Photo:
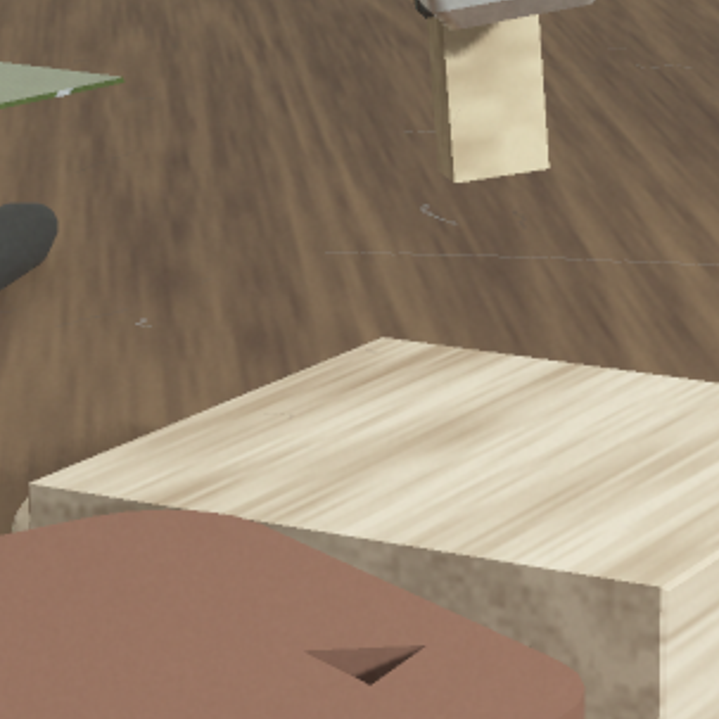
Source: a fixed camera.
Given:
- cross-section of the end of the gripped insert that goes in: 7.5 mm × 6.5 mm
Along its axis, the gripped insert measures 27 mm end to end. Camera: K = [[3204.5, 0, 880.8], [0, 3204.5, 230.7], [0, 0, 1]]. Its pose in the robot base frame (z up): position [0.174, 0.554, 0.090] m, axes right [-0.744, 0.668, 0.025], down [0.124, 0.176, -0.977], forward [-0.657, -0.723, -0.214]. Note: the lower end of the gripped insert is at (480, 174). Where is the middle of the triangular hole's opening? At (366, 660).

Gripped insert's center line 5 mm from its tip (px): (474, 94)
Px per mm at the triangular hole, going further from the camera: 5.3
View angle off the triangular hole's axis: 70°
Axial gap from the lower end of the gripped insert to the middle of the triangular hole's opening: 32.3 mm
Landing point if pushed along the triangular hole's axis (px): (481, 665)
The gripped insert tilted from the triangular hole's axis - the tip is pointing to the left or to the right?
Right
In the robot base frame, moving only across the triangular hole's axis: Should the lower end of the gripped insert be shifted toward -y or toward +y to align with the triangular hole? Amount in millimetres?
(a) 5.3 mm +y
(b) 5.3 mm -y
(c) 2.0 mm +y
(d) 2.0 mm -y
b
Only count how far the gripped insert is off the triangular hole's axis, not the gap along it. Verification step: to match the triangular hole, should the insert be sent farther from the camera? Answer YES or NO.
YES
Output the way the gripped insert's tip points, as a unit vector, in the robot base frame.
[-0.01, 0.11, -0.99]
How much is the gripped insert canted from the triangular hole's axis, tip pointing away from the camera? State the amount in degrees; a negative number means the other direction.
-5
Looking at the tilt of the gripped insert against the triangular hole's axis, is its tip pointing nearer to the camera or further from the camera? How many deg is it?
Nearer, 5°
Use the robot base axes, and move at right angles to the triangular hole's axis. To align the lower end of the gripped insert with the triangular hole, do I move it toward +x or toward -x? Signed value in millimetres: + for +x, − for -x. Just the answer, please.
+5.2
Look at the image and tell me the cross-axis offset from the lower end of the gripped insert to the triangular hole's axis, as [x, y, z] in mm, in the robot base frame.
[5.2, -5.3, 0.0]
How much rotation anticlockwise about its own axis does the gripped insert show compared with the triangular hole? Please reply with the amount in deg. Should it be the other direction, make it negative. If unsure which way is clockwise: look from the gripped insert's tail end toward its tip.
-26
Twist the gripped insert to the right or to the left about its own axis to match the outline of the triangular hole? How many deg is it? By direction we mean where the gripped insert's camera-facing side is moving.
Right, 26°
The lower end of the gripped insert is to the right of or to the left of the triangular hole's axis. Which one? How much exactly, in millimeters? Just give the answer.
Right, 7.3 mm
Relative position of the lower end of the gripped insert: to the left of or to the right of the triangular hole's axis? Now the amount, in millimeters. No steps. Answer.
Right, 7.3 mm
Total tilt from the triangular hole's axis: 6°
